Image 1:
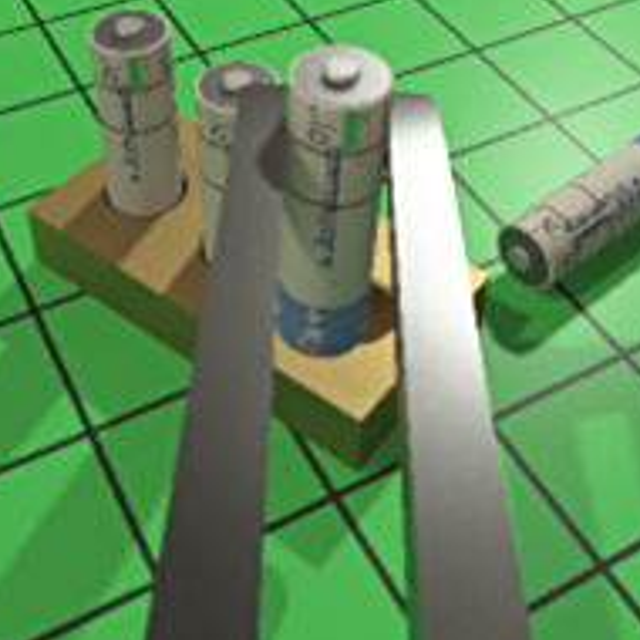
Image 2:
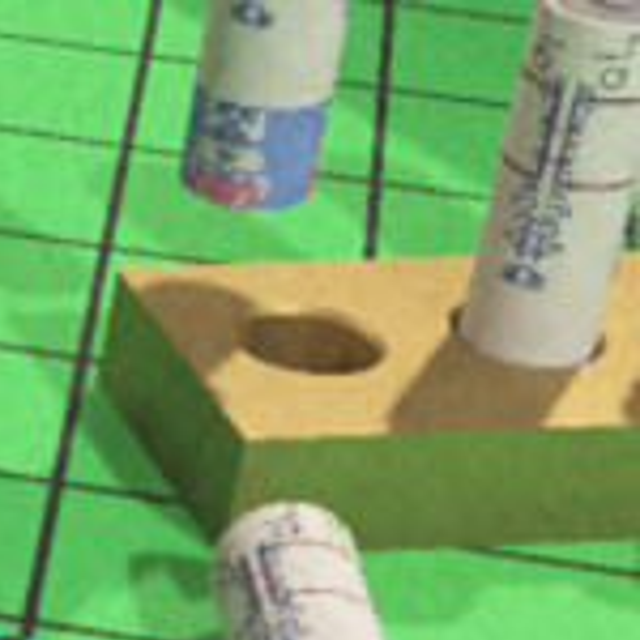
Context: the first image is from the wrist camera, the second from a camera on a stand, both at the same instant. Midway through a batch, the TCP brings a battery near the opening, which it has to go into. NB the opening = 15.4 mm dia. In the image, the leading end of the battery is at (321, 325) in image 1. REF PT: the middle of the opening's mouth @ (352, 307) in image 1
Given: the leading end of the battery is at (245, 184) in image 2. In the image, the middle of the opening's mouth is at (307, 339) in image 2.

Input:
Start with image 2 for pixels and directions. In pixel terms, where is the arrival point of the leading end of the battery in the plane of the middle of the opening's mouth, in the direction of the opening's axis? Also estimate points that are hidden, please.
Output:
(225, 280)
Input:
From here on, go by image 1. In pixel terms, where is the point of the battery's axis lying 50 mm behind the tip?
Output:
(341, 74)
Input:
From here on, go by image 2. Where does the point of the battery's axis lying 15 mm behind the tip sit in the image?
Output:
(269, 53)
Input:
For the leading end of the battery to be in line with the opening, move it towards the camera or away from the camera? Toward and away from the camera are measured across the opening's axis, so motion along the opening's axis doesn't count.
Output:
towards
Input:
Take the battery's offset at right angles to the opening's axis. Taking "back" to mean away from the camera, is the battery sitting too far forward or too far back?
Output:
too far back
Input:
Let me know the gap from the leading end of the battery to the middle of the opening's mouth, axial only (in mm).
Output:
11 mm
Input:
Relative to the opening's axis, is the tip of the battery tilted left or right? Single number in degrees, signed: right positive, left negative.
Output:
+1
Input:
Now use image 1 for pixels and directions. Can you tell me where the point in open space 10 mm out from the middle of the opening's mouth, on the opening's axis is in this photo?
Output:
(354, 267)
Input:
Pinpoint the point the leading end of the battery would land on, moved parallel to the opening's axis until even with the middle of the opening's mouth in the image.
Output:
(320, 370)
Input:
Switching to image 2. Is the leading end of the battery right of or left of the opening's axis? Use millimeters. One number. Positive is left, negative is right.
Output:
+10
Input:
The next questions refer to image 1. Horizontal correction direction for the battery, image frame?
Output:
right
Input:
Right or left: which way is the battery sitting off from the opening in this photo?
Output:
left
